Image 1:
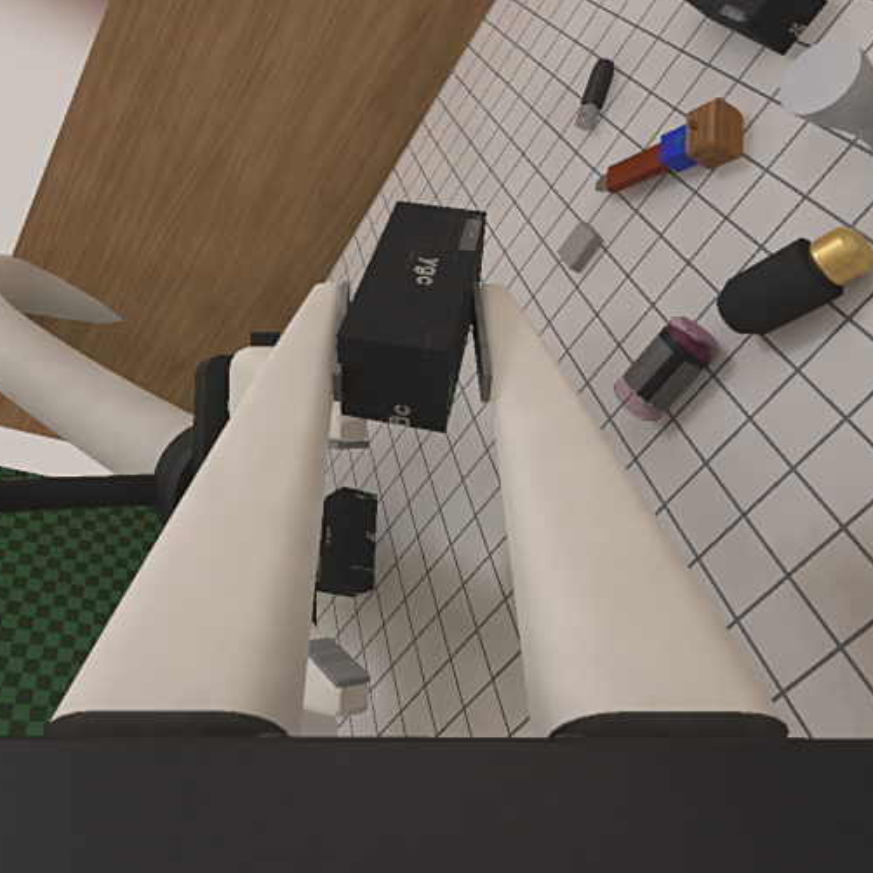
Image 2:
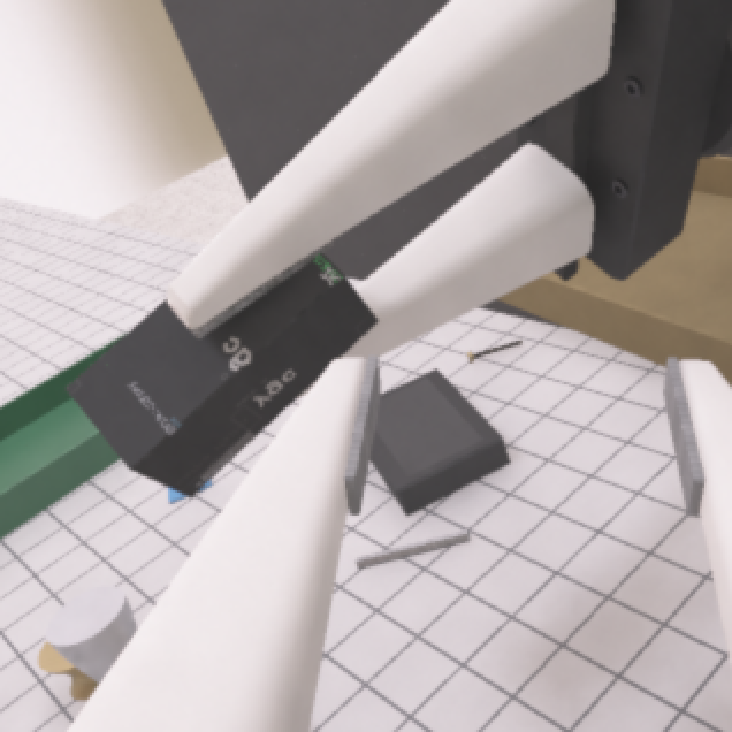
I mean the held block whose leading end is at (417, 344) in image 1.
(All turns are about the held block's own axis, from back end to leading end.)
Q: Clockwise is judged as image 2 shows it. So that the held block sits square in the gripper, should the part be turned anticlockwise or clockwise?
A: clockwise
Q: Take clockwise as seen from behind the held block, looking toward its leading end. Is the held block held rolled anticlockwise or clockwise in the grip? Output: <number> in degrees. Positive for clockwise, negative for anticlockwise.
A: 12.8
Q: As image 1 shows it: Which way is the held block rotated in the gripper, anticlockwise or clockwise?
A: clockwise
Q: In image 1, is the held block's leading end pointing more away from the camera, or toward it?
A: away
